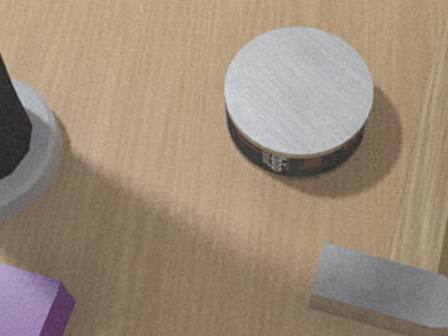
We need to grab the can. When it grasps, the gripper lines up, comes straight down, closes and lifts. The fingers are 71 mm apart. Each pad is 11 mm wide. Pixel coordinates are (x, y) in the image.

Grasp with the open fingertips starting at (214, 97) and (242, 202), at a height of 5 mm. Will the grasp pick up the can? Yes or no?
No
